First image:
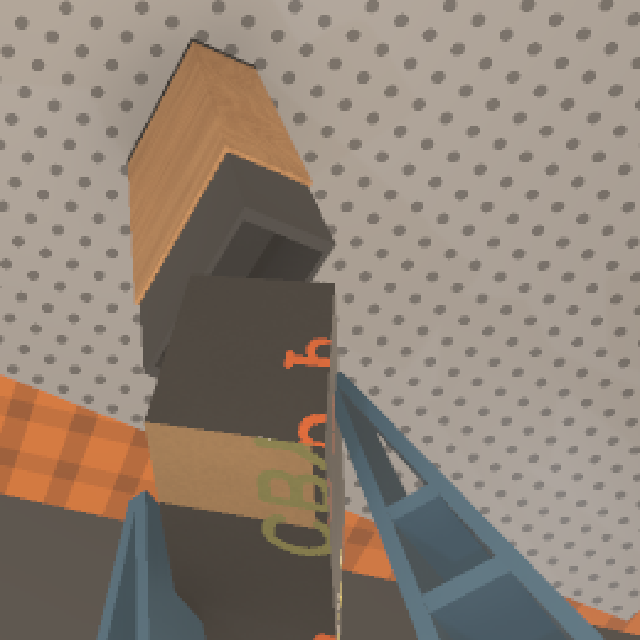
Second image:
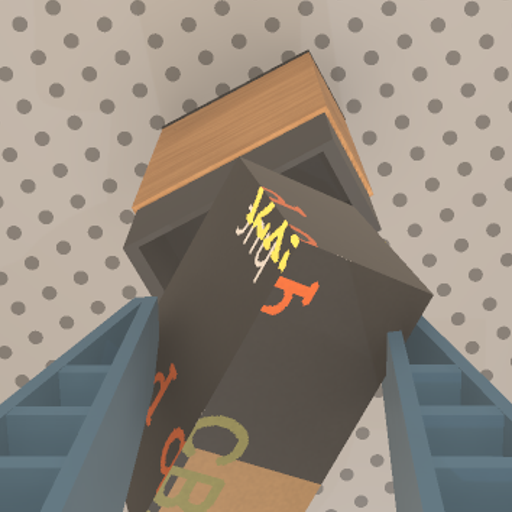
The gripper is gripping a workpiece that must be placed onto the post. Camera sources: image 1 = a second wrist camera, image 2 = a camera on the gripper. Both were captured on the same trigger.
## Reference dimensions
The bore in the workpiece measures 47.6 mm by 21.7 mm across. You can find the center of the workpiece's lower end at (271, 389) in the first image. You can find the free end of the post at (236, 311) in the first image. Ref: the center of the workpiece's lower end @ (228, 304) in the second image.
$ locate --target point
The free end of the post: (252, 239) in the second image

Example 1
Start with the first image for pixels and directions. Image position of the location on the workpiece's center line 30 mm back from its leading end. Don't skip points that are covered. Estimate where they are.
(248, 541)

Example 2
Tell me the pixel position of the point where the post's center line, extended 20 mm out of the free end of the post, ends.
(251, 378)

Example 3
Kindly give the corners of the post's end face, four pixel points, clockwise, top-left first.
(244, 206), (336, 244), (228, 405), (143, 373)

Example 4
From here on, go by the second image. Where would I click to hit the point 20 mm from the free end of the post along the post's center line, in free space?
(252, 276)

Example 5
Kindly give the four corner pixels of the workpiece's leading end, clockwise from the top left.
(238, 155), (353, 206), (220, 439), (102, 403)

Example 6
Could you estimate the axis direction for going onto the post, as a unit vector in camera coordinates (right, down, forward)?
[-0.04, -0.21, 0.98]

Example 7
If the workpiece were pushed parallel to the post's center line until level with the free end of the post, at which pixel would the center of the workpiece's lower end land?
(232, 249)

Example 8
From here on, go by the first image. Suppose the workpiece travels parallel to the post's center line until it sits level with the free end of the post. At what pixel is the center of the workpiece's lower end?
(246, 295)

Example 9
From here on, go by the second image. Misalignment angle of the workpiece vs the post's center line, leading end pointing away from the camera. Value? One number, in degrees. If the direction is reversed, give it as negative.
-6

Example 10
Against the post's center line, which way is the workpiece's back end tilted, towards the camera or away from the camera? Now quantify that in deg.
Away, 6°

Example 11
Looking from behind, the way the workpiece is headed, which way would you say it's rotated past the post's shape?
Counterclockwise.

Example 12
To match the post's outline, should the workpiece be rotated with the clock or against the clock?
with

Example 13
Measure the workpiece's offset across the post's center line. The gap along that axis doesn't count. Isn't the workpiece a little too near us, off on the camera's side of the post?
No

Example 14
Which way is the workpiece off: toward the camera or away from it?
Away from the camera, 2.4 mm.

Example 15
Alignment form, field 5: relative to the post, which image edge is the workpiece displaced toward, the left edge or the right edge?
Left edge

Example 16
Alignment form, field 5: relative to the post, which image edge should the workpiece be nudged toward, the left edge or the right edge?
Right edge

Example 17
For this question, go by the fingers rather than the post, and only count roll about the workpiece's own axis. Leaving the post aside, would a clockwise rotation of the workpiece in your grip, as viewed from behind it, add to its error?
Yes

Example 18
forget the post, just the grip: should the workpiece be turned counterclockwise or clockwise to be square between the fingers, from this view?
counterclockwise

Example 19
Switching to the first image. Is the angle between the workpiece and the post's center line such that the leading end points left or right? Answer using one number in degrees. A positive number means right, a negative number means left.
17
